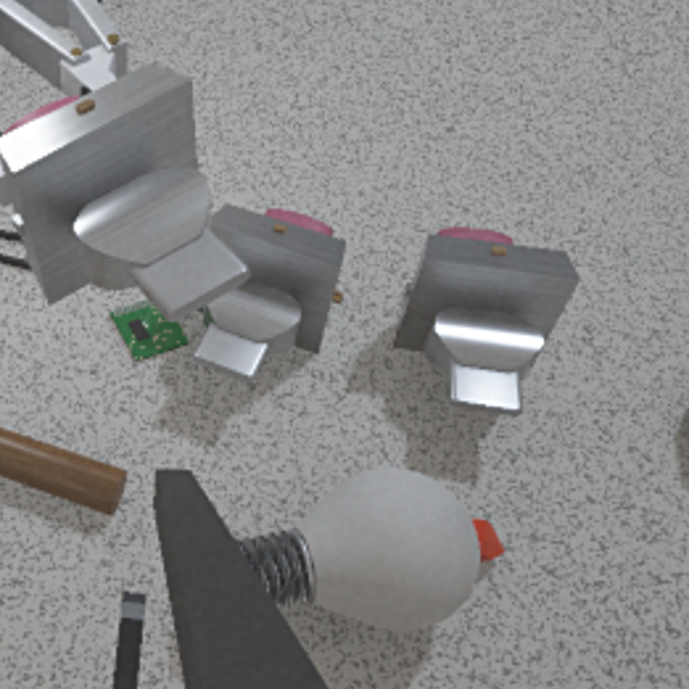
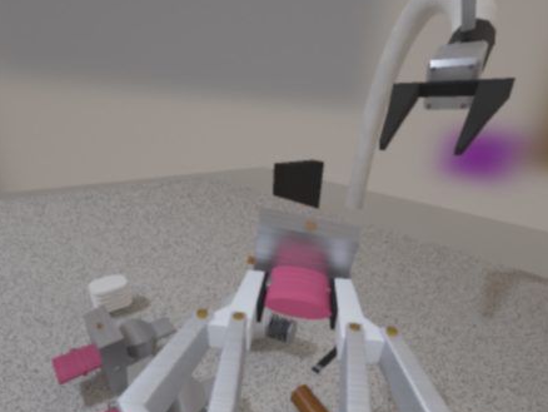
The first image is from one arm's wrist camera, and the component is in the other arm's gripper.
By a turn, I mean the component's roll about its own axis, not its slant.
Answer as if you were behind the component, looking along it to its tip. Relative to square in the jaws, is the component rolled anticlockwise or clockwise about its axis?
Clockwise
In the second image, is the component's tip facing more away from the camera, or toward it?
Away
